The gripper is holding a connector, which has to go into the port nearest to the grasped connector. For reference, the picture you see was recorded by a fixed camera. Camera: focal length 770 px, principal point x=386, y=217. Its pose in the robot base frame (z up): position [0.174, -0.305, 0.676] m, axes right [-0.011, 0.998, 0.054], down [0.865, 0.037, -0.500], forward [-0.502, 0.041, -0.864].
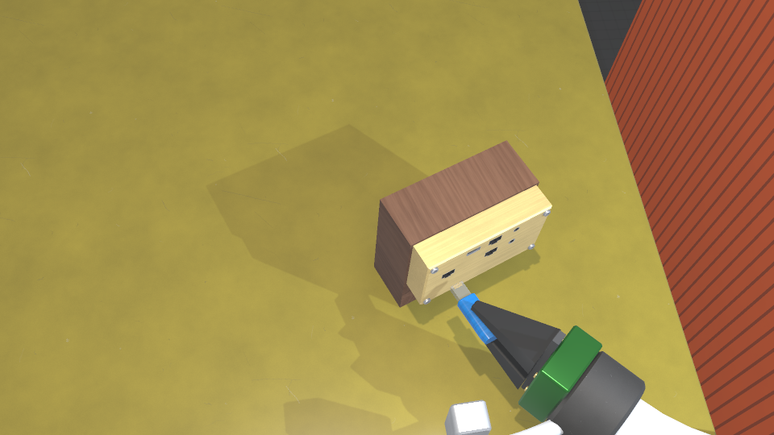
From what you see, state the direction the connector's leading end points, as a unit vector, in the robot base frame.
[-0.86, -0.51, -0.06]
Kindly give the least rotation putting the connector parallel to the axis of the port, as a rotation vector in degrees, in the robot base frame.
[-2, 3, 0]
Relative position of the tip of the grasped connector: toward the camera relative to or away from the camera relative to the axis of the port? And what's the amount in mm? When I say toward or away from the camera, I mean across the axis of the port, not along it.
Unclear from this view: somewhere between 1.0 mm toward and 11.0 mm away. A closer look or another angle would help.
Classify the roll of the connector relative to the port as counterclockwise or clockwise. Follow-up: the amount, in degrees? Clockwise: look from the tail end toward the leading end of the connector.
Can't tell exactly from this view: somewhere between 24° clockwise and 11° counterclockwise. A closer look or another angle would help.
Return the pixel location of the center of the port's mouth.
x=448, y=273
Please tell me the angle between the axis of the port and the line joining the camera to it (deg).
72°
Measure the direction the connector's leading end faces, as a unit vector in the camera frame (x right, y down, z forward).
[-0.50, -0.73, 0.46]
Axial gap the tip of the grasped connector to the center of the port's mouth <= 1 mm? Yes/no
No
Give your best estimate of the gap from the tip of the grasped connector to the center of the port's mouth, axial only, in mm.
9.6 mm
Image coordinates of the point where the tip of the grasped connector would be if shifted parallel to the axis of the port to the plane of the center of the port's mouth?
x=449, y=276
